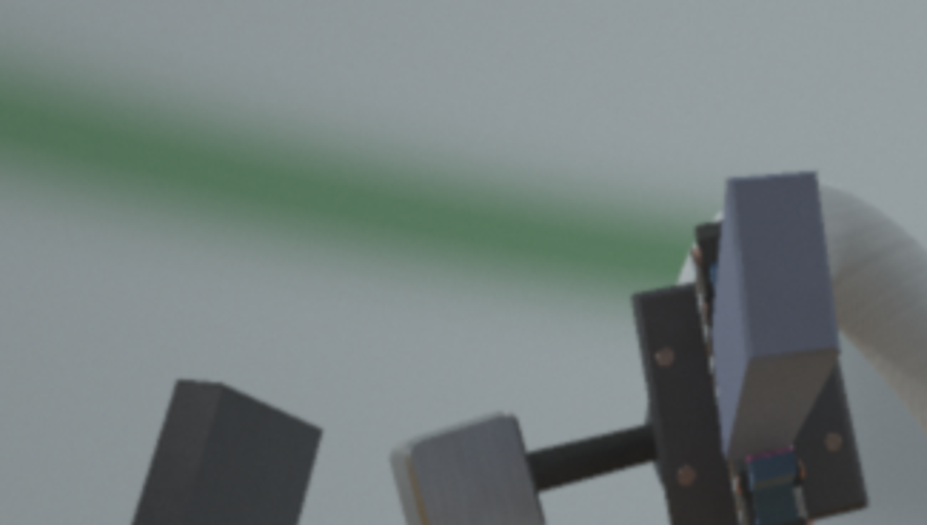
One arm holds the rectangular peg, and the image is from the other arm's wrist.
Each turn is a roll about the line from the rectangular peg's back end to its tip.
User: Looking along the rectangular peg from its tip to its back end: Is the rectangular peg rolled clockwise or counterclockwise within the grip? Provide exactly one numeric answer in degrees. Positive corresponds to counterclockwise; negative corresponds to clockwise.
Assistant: -5

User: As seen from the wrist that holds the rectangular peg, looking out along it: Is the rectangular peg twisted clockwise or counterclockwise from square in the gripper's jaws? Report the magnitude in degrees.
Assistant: counterclockwise, 5 deg

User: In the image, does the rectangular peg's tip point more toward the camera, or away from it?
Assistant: toward
